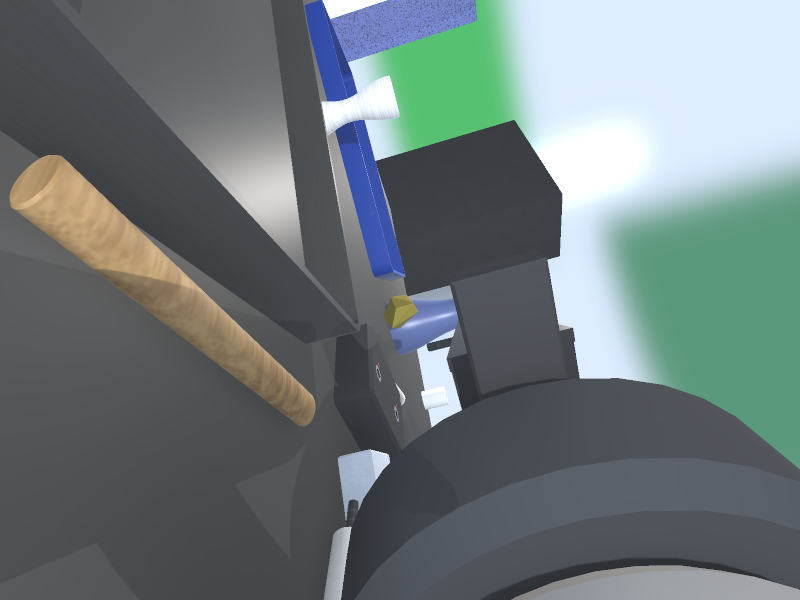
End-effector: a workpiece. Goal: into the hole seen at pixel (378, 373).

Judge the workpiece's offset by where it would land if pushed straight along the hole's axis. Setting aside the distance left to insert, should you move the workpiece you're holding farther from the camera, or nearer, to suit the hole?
Farther

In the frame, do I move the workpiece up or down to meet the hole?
down
